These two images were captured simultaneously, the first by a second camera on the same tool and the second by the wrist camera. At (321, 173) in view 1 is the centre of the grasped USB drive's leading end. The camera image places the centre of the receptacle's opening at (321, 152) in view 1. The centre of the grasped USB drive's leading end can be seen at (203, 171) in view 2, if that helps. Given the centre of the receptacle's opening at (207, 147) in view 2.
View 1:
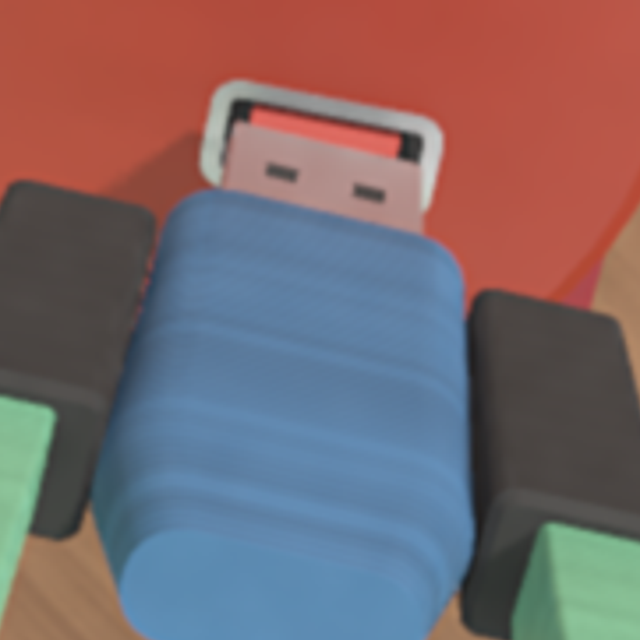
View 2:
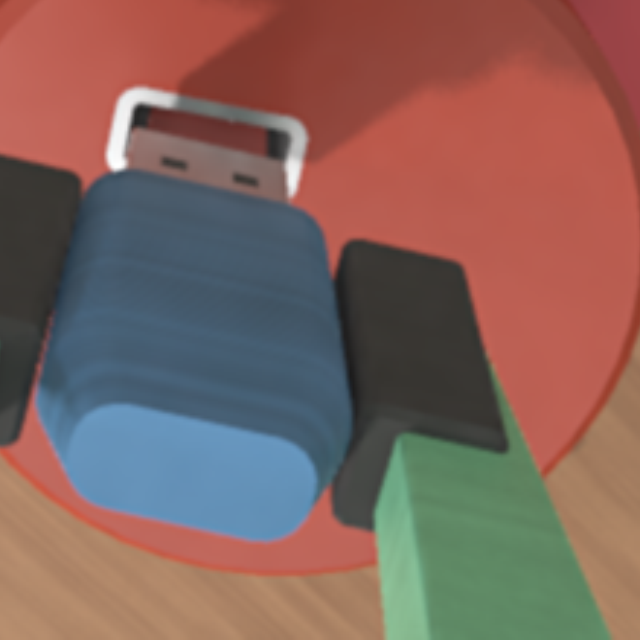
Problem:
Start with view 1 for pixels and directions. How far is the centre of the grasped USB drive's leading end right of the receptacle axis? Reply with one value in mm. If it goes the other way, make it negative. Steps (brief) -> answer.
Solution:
Tip at (321, 173), receptacle at (321, 152)
Gap along the axis ≈ 4.0 mm
Pushed straight in, it lands at (323, 147)
Its miss has a component of 2.0 px right
Scale that way ≈ 15.59 px/mm
Offset = 2.0 / 15.59 = 0.1 mm
Answer: +0.1
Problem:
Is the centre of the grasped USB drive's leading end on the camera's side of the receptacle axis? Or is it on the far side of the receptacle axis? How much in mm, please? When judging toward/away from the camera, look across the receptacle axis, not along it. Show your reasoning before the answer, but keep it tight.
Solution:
View 1: tip at (321, 173), receptacle at (321, 152)
View 2: tip at (203, 171), receptacle at (207, 147)
Let g be the gap along the axis, d the offset away from view 1's camera, and s the offset to the right in view 1
s ≈ 0.1 mm
In view 1 it looks 1.3 mm out along the axis: 0.4 g + 0.92 d = 1.3
In view 2 it looks 1.8 mm out along the axis: 0.39 g - 0.92 d - 0.01 s = 1.8
Solving: g = 3.9 mm, d = -0.3 mm
Answer: 0.3 mm to the camera's side
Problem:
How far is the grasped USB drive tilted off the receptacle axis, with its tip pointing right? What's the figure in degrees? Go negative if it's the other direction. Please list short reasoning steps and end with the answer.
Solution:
Tip at (321, 173)
30 mm back along its center line: (288, 456)
If it were straight, that would be at (298, 437)
The difference has a component of 8.6 px left
At about 21.19 px/mm, that's 8.6 / 21.19 = 0.4 mm
Its tail end leans asin(0.4 / 30) = 1° that way, so its tip points right
Answer: +1
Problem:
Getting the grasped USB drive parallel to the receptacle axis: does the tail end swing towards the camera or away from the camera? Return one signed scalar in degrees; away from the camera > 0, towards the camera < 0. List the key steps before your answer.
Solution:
Tip at (321, 173)
30 mm back along its center line: (288, 456)
If it were straight, that would be at (298, 437)
The difference has a component of 20.8 px away from the camera
At about 18.8 px/mm, that's 20.8 / 18.8 = 1.1 mm
Its tail end leans asin(1.1 / 30) = 2° that way, so its tip points towards the camera
Answer: -2
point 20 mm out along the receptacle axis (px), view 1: (308, 300)
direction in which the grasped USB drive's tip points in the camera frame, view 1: [0.04, -0.27, 0.96]
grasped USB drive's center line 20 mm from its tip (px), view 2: (198, 288)
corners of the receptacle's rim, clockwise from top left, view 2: (133, 100), (293, 132), (279, 193), (120, 162)
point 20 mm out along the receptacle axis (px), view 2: (198, 265)
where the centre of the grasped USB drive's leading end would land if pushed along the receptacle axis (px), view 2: (205, 150)
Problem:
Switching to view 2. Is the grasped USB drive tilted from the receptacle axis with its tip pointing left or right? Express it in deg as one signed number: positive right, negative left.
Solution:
-1
